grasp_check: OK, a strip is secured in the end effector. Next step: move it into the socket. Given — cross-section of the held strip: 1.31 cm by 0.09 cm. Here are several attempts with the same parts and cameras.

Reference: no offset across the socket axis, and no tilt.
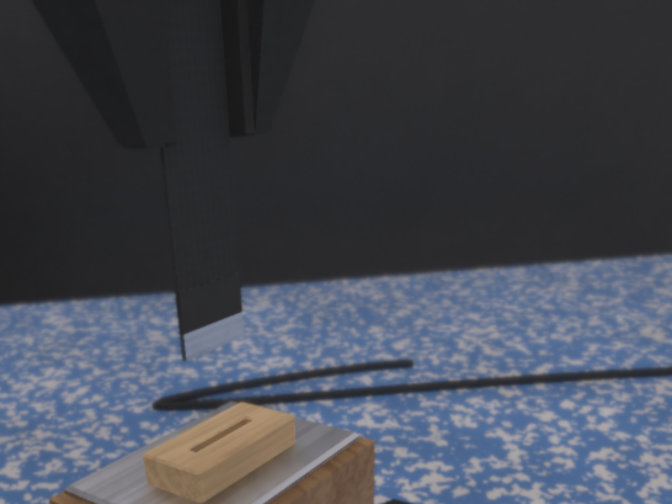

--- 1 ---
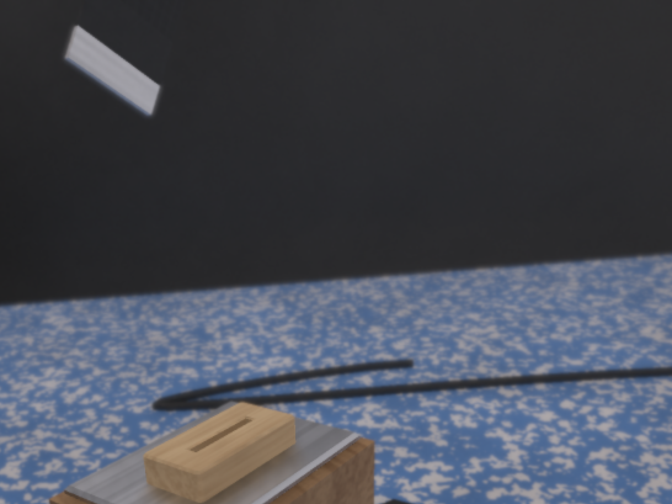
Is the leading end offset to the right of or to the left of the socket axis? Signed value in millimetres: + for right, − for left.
-10
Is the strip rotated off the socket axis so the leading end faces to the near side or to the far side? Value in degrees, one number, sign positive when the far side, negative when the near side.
-23.4
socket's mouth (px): x=221, y=433

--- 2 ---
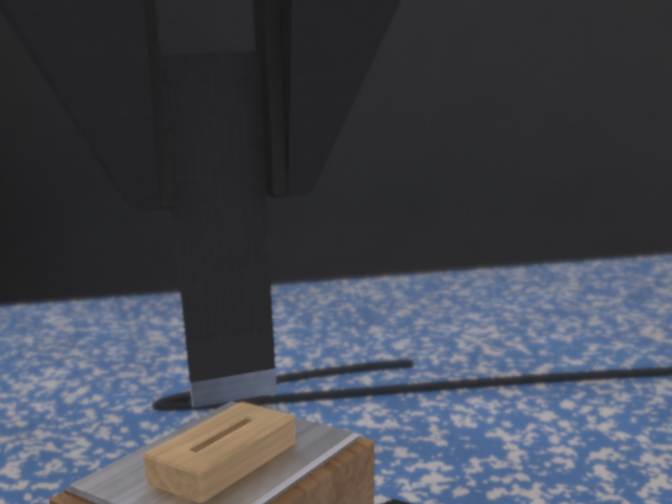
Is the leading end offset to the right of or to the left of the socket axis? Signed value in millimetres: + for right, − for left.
2
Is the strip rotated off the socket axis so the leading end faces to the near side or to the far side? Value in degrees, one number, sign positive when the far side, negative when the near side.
0.0
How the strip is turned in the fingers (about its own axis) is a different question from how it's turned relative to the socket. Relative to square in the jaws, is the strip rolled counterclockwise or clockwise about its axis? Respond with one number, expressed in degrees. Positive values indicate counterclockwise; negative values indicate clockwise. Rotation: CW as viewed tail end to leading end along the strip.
0.0
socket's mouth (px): x=221, y=433

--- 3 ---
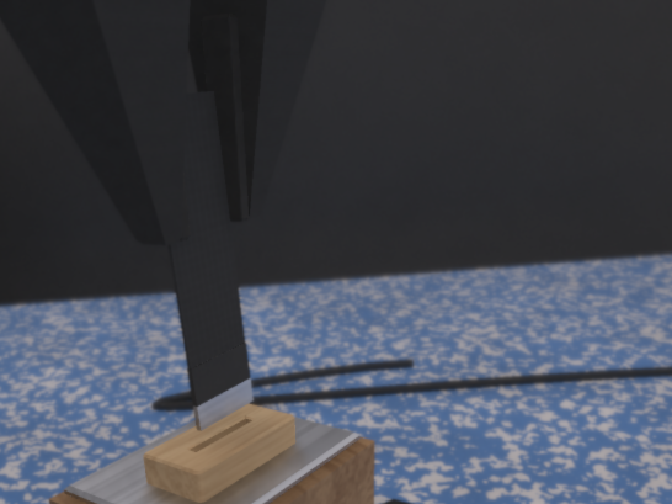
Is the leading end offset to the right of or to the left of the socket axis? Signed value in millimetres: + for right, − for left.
1
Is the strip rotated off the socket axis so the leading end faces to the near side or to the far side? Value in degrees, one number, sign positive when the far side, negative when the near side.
-1.4
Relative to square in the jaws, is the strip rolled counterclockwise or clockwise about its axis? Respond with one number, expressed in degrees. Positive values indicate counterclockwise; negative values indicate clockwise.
-6.8
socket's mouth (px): x=221, y=433

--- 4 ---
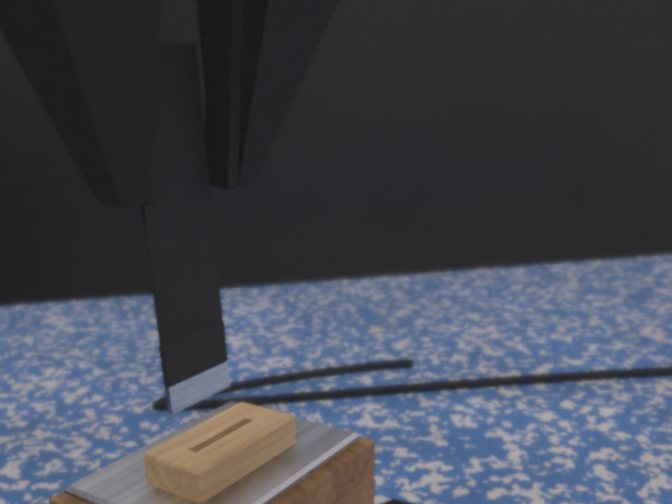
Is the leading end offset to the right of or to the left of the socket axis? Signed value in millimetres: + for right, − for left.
-3
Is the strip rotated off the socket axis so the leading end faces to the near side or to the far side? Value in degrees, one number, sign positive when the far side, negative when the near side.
-2.3
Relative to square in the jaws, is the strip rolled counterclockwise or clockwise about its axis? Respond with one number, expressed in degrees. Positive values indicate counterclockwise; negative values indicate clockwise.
3.7
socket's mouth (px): x=221, y=433
